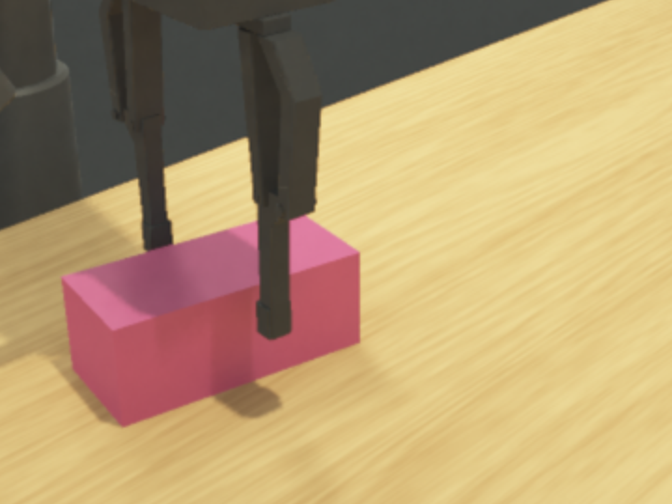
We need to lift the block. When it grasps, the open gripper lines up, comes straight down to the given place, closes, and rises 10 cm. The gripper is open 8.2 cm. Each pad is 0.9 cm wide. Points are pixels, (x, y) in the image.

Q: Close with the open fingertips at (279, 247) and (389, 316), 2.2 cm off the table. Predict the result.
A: It's held firmly, and lifts cleanly.
